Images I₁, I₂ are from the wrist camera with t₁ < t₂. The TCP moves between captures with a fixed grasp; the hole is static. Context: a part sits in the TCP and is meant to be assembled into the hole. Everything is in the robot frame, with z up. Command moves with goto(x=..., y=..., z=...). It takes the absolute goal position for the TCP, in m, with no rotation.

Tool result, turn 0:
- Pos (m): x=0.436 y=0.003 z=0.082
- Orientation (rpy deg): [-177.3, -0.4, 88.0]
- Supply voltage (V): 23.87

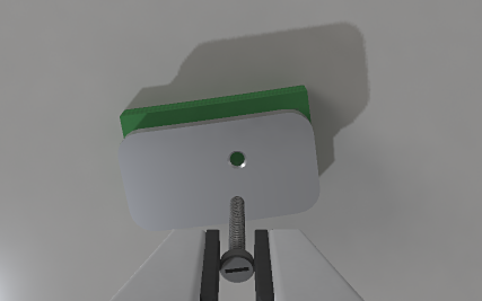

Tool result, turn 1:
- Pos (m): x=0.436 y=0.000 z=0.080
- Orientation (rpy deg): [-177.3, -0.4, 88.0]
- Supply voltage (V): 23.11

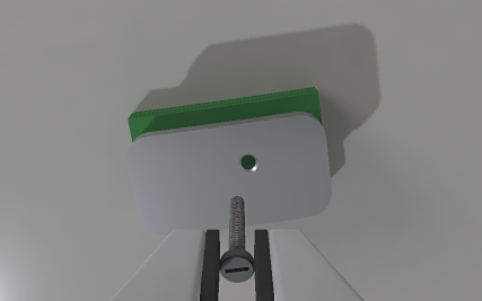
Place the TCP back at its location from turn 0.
goto(x=0.436, y=0.003, z=0.082)

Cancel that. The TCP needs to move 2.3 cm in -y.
goto(x=0.436, y=-0.023, z=0.080)
